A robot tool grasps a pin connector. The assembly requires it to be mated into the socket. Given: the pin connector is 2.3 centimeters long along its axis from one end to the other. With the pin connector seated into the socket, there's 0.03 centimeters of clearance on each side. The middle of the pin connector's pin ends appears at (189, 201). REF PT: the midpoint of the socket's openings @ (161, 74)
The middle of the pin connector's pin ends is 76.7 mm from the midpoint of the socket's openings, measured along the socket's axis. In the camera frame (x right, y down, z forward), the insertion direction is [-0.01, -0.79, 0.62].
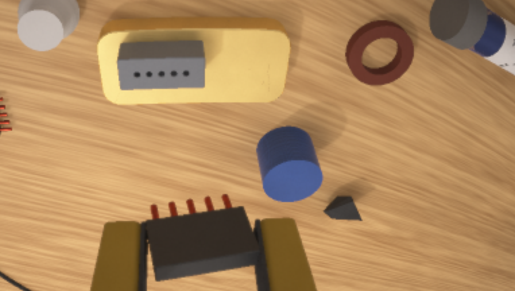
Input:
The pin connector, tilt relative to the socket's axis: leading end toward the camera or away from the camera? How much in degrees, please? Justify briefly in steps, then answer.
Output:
Leading end at (189, 201)
20 mm back along its center line: (205, 256)
If it were straight, that would be at (191, 261)
The difference has a component of 3.3 px toward the camera
At about 2.2 px/mm, that's 3.3 / 2.2 = 1.5 mm
Its rear end leans asin(1.5 / 20) = 4° that way, so its leading end points away from the camera
So: Away, 4°

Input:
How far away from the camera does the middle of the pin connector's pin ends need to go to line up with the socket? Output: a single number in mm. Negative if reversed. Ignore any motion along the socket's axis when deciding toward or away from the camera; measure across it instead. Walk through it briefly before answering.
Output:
Leading end at (189, 201), socket at (161, 74)
Gap along the axis ≈ 76.7 mm
Pushed straight in, it lands at (183, 57)
Its miss has a component of 16.1 px toward the camera
Scale that way ≈ 2.04 px/mm
Offset = 16.1 / 2.04 = 7.9 mm
So: +7.9

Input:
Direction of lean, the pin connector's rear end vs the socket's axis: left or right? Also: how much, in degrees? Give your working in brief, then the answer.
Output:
Leading end at (189, 201)
20 mm back along its center line: (205, 256)
If it were straight, that would be at (191, 261)
The difference has a component of 13.2 px right
At about 3.97 px/mm, that's 13.2 / 3.97 = 3.3 mm
Its rear end leans asin(3.3 / 20) = 9° that way, so its leading end points left
So: Right, 9°
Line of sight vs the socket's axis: 33°
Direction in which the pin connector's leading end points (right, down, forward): [-0.17, -0.73, 0.67]
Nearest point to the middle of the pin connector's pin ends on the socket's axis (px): (158, 219)
